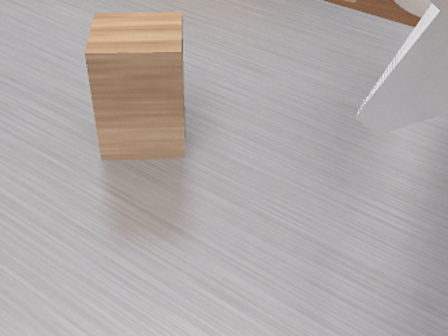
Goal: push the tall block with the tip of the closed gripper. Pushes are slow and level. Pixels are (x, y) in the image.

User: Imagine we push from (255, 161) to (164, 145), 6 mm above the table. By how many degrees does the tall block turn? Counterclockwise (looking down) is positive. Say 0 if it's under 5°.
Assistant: -12
